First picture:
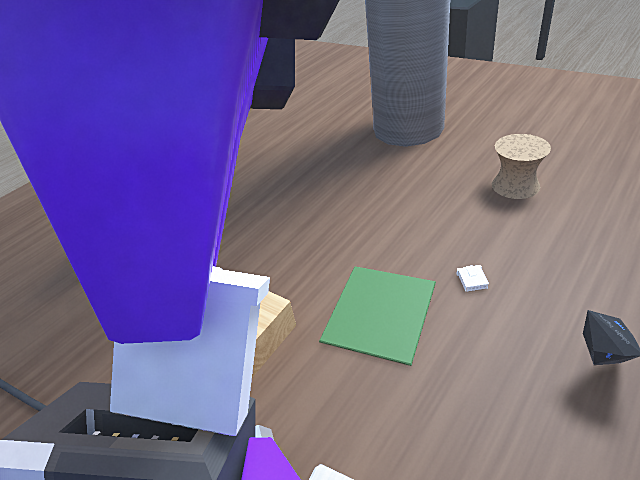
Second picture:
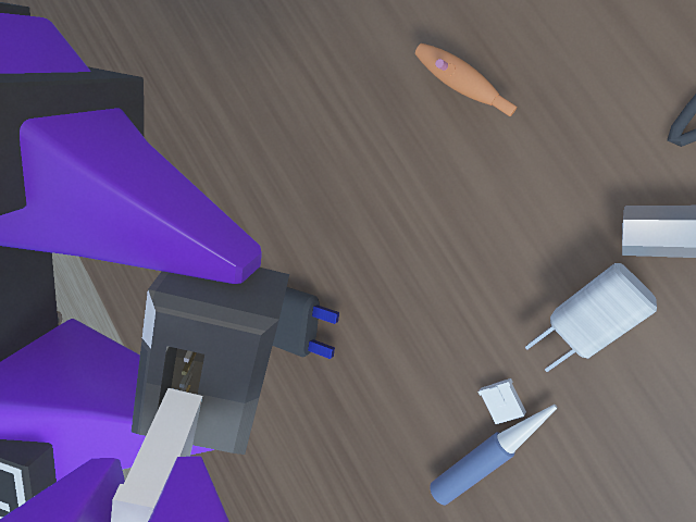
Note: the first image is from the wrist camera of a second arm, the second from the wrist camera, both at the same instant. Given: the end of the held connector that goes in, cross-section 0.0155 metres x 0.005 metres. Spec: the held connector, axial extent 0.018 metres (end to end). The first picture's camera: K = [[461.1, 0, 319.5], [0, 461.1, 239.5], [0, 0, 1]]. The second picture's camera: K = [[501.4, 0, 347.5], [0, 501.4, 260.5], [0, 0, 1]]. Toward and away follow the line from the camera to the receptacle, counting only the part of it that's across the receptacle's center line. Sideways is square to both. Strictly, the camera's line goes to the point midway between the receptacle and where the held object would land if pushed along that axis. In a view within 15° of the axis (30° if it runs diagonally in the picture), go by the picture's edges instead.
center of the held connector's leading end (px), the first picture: (180, 414)
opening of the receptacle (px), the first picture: (134, 424)
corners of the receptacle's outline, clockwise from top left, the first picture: (58, 432), (85, 408), (206, 417), (190, 442)
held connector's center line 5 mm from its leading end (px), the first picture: (184, 376)
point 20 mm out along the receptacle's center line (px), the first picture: (128, 262)
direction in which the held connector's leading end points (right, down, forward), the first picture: [-0.13, 0.98, 0.16]
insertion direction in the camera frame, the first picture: [-0.02, 0.99, 0.14]
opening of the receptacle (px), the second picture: (178, 392)
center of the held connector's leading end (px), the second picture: (180, 424)
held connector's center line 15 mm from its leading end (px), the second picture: (142, 518)
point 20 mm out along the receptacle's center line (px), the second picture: (125, 508)
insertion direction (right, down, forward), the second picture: [0.00, -0.43, 0.90]
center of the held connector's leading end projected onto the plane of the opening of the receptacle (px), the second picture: (182, 420)
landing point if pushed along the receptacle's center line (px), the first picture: (180, 422)
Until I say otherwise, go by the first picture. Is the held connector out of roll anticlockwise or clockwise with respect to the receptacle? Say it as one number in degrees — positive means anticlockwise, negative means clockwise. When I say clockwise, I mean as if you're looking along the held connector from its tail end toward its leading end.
-1
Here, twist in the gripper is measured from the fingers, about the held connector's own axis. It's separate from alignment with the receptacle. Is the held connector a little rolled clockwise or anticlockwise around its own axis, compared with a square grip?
clockwise
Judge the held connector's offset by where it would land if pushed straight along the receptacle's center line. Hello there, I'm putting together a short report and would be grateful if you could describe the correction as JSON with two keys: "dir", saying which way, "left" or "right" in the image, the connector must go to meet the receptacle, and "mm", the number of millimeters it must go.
{"dir": "left", "mm": 5}
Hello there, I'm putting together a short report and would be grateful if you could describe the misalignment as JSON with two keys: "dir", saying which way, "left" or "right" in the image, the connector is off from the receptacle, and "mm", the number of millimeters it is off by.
{"dir": "right", "mm": 5}
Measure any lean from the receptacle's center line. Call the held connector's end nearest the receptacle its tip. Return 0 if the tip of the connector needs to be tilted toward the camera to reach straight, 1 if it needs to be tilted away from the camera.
0
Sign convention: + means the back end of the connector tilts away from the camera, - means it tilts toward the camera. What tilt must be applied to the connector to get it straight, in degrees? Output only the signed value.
+3
